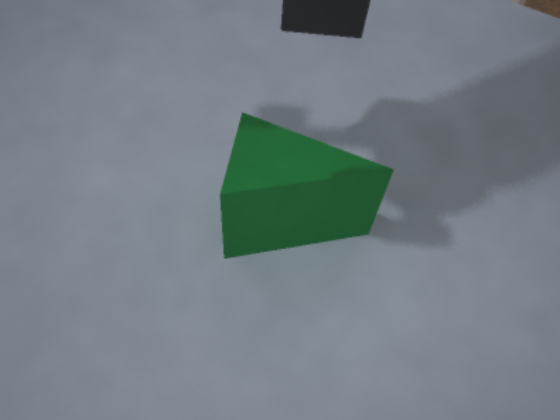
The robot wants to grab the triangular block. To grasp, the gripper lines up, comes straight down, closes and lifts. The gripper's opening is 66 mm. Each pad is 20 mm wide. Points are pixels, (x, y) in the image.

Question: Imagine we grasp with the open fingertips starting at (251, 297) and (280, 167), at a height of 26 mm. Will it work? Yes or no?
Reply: No
